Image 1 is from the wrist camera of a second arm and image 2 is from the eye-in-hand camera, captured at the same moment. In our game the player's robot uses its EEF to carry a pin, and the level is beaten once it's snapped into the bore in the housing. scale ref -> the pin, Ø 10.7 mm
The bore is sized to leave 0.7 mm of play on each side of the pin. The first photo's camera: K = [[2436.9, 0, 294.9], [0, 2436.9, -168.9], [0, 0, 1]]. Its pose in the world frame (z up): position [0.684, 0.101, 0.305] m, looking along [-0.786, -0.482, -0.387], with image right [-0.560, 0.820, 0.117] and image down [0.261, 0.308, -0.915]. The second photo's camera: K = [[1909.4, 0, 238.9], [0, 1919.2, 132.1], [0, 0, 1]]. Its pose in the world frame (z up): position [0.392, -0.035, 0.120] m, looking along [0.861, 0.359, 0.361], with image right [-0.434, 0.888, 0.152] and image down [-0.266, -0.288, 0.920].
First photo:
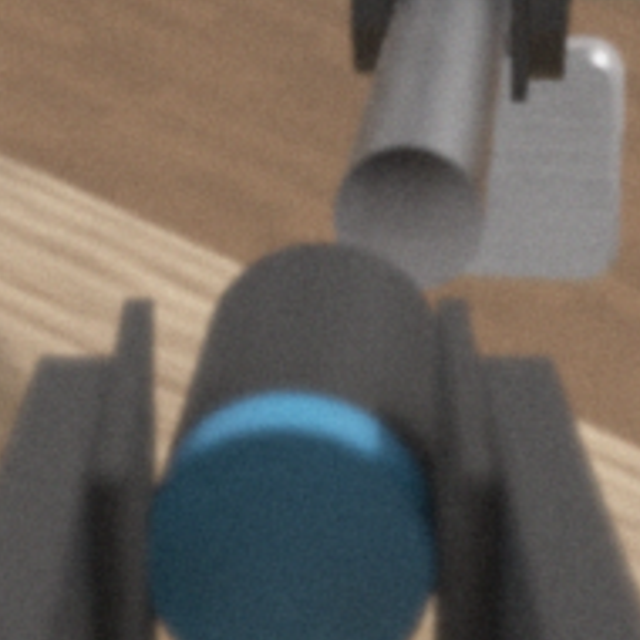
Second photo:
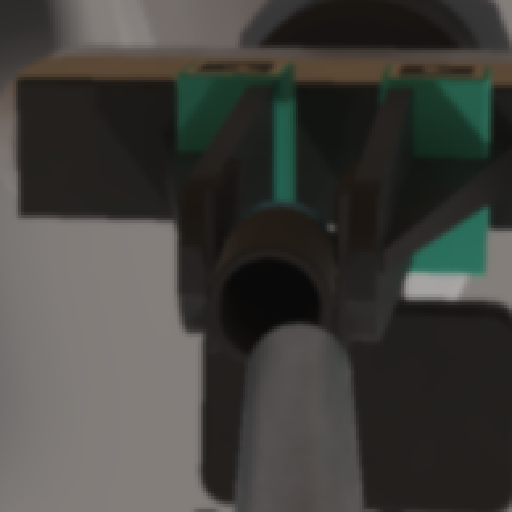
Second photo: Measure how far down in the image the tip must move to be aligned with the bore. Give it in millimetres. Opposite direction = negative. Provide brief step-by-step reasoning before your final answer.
Tip at [298, 374], bore at [269, 309]
Gap along the axis ≈ 23.8 mm
Pushed straight in, it lands at [306, 315]
Its miss has a component of 6.2 px down in the image
Scale that way ≈ 8.48 px/mm
Offset = 6.2 / 8.48 = 0.7 mm
=> -0.7
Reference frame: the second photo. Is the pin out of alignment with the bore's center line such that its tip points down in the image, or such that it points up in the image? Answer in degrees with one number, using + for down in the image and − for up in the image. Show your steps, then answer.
Tip at [298, 374]
30 mm back along its center line: [298, 472]
If it were straight, that would be at [285, 472]
The difference has a component of 0.4 px down in the image
At about 11.02 px/mm, that's 0.4 / 11.02 = 0.0 mm
Its tail end leans asin(0.0 / 30) = 0° that way
=> 0
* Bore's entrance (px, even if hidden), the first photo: [324, 355]
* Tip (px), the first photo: [408, 218]
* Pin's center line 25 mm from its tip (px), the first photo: [430, 118]
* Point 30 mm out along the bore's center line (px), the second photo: [253, 384]
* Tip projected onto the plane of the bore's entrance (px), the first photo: [395, 345]
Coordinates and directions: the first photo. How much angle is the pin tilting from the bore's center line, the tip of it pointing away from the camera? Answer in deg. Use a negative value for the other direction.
0
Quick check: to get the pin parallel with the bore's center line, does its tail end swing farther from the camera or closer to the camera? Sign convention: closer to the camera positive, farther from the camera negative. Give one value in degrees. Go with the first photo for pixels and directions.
0
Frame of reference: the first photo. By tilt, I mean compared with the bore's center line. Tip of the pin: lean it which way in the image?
Right
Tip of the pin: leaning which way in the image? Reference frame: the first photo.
Left
